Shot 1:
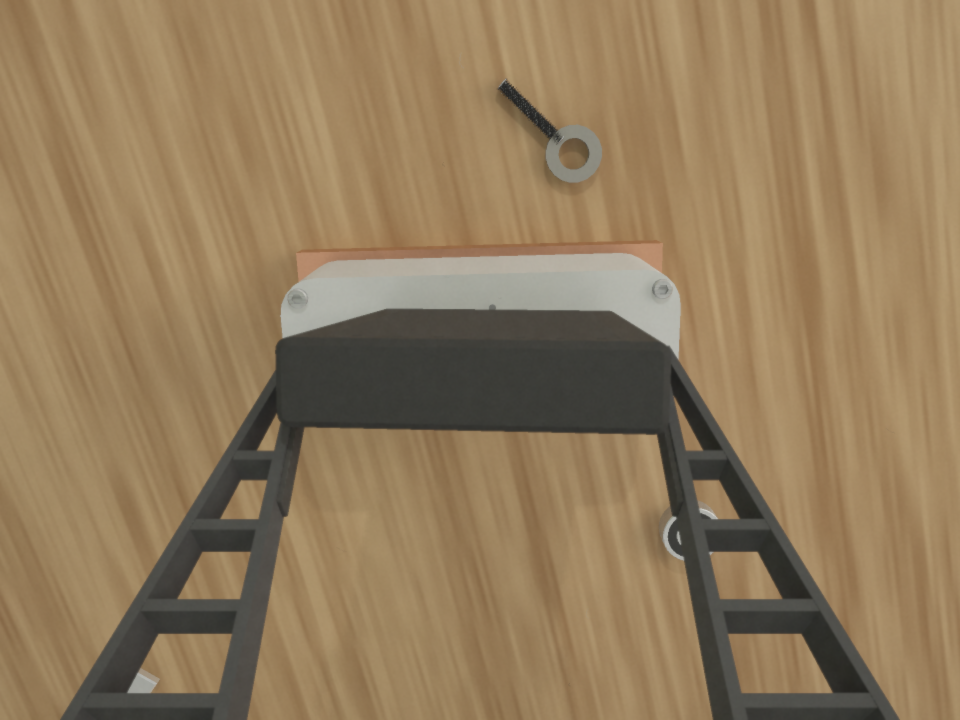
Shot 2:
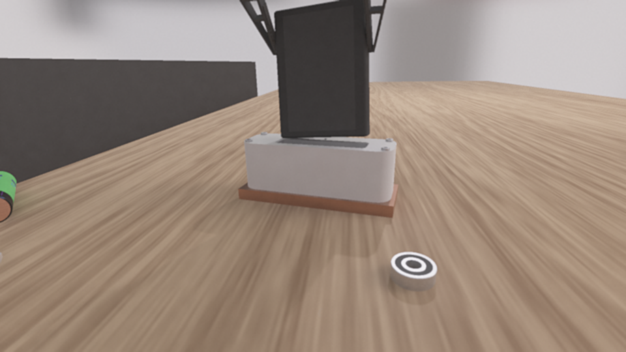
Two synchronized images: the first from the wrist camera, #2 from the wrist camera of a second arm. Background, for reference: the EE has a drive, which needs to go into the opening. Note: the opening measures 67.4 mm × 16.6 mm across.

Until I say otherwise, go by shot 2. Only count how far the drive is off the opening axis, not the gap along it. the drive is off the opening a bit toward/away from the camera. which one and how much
away, 3.8 mm
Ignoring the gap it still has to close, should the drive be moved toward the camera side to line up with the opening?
Yes
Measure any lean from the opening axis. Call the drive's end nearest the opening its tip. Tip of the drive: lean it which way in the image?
Left
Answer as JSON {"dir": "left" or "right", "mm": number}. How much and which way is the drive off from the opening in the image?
{"dir": "right", "mm": 2.4}
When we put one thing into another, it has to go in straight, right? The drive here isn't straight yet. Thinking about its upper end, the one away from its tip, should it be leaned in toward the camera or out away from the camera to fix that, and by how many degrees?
In toward the camera, 9 degrees.
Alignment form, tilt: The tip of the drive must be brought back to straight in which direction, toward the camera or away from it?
The tip must be brought back 9° away from the camera.
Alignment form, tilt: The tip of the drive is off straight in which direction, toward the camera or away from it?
The tip is off straight by 9° toward the camera.
